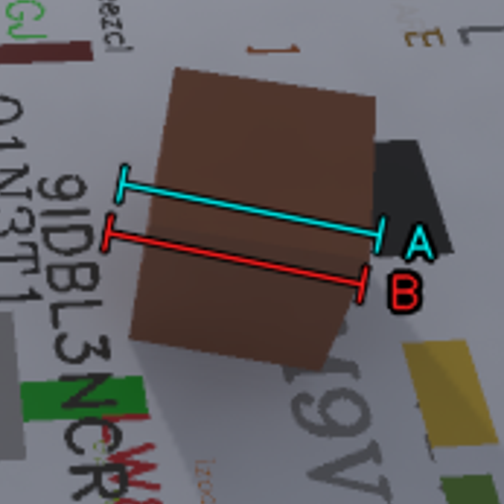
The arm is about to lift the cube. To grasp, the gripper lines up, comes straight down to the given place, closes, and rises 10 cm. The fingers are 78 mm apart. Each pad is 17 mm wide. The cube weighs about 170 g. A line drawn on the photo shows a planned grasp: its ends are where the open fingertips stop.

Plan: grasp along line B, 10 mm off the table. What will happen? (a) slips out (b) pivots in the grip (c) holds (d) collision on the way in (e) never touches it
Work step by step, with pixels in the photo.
Open fingertips: (107, 232) and (362, 284)
Way in: clear.
The fingers overlap it by 47 mm from their tips.
Width at the pads: 58 mm
Once gripped, the pads press on it head-on.
Weight: about 170 g
Center of mass: (248, 221), 1 mm horizontally from the middle of where it's gripped
The pads can hold that.
Answer: c
